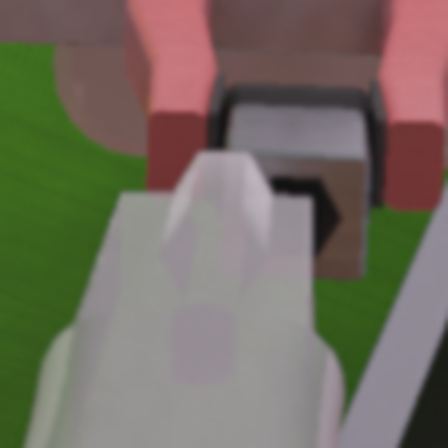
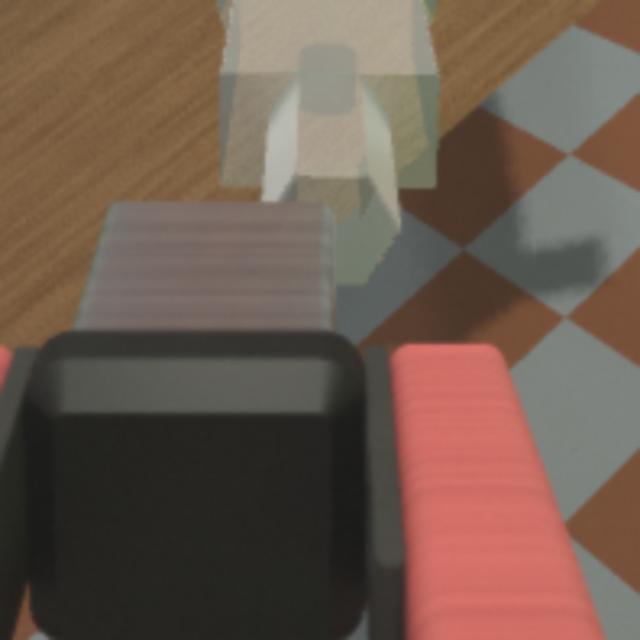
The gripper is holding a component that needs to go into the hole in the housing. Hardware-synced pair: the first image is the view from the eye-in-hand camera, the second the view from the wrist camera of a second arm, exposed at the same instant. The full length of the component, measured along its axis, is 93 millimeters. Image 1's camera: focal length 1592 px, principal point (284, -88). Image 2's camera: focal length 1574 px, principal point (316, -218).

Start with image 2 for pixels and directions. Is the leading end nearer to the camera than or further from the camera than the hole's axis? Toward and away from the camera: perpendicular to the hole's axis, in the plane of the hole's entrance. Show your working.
Image 2: leading end at (330, 231), hole at (221, 296)
Image 1: leading end at (223, 191), hole at (294, 216)
Let g be the gap along the axis, d the offset away from image 2's camera, and s the offset to the right in image 2
s ≈ 7.4 mm
In image 2 it looks 5.2 mm out along the axis: 0.46 g - 0.88 d + 0.06 s = 5.2
In image 1 it looks -2.6 mm out along the axis: 0.33 g + 0.94 d + 0.02 s = -2.6
Solving: g = 2.8 mm, d = -3.9 mm
=> nearer
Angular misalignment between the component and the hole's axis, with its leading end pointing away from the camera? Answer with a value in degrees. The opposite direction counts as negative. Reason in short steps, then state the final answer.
Leading end at (330, 231)
30 mm back along its center line: (328, 73)
If it were straight, that would be at (327, 81)
The difference has a component of 7.8 px nearer to the camera
At about 10.72 px/mm, that's 7.8 / 10.72 = 0.7 mm
Its back end leans asin(0.7 / 30) = 1° that way, so its leading end points further from the camera
=> 1
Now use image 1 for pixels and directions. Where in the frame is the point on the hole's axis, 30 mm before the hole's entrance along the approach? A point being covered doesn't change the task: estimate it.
(293, 329)
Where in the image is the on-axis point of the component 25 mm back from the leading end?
(210, 273)
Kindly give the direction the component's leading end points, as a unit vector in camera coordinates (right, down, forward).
[0.01, -0.12, 0.99]
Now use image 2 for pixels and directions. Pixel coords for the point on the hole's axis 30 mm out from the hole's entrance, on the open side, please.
(241, 130)
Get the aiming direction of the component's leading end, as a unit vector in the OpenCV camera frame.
[0.00, 0.19, -0.98]
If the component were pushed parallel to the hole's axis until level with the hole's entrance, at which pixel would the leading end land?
(331, 249)
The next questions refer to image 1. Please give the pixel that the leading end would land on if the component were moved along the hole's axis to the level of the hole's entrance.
(224, 183)
